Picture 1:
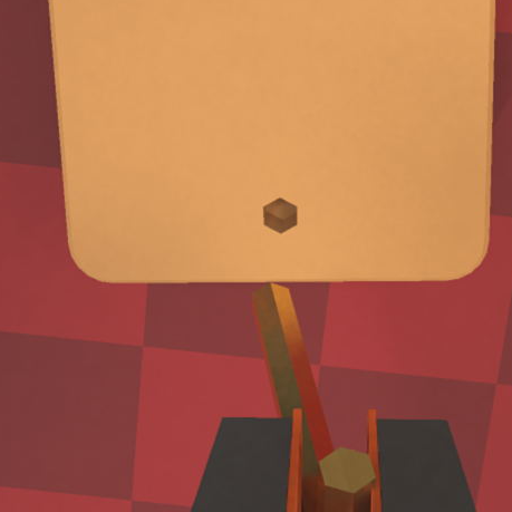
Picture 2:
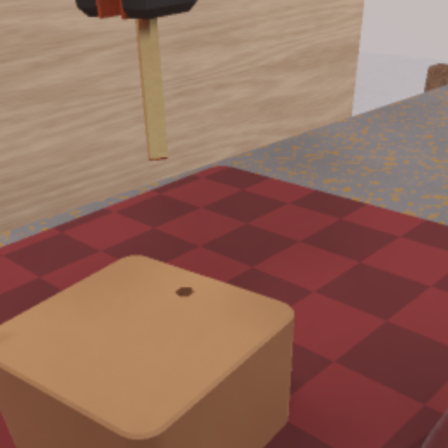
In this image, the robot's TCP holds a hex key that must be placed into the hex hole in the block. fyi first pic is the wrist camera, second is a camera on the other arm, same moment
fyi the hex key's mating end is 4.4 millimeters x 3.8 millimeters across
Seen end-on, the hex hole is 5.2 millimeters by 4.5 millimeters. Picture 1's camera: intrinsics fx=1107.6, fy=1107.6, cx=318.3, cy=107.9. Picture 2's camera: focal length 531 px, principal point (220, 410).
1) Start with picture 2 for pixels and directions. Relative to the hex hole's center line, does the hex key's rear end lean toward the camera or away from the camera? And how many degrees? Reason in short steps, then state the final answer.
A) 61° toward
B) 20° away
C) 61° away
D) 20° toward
If it were straight, the hex key would be seen about 74° from end-on
It's seen about 94° from end-on
Its rear end leans 94 - 74 = 20° away from the camera, so its leading end points toward the camera
=> B
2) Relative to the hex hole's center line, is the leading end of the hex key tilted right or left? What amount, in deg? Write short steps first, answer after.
Leading end at (158, 159)
20 mm back along its center line: (148, 47)
If it were straight, that would be at (145, 46)
The difference has a component of 2.9 px right
At about 5.23 px/mm, that's 2.9 / 5.23 = 0.6 mm
Its rear end leans asin(0.6 / 20) = 2° that way, so its leading end points left
=> left, 2°
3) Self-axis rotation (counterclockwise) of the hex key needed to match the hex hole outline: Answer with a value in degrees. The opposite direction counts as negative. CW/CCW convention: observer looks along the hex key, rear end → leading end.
1
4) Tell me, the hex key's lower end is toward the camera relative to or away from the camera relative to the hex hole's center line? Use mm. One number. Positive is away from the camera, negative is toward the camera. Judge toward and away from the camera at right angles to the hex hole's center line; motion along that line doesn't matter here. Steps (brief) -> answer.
Picture 2: leading end at (158, 159), hex hole at (184, 291)
Picture 1: leading end at (269, 297), hex hole at (280, 215)
Let g be the gap along the axis, d the offset away from picture 2's camera, and s the offset to the right in picture 2
s ≈ -2.8 mm
In picture 2 it looks 27.6 mm out along the axis: 0.87 g + 0.49 d + 0.01 s = 27.6
In picture 1 it looks 0.1 mm across the axis (right is positive): 0.79 d - 0.61 s = 0.1
Solving: g = 32.9 mm, d = -2.0 mm
=> -2.0
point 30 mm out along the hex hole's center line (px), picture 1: (266, 315)
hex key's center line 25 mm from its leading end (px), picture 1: (318, 485)
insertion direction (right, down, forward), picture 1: [0.02, -0.26, 0.96]
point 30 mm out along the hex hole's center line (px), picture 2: (172, 168)
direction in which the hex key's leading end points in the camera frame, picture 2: [0.05, 0.93, 0.37]
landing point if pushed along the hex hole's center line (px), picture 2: (174, 296)
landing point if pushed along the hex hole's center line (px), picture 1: (284, 192)
